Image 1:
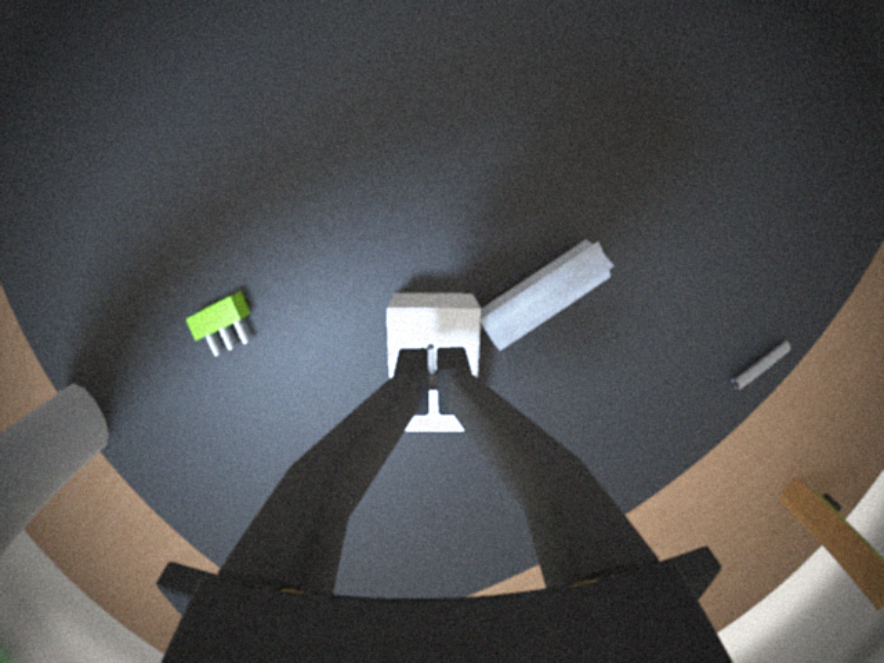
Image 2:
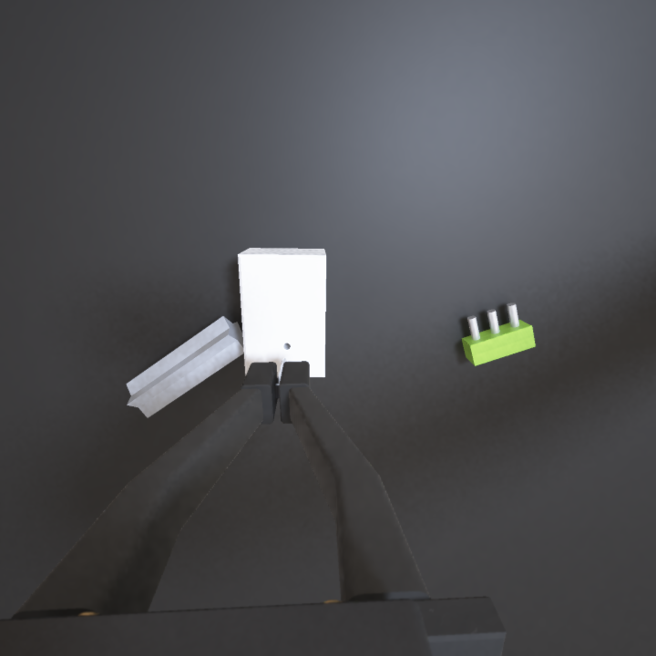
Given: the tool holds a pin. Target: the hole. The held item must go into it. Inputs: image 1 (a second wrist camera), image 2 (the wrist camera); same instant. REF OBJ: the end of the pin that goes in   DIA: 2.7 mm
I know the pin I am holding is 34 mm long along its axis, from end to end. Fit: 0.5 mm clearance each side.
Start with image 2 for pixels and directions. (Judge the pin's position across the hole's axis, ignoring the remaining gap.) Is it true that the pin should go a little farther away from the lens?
No
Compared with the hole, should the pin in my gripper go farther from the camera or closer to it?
It should go closer to the camera.
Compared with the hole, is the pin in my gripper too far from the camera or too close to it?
It's too far from the camera.
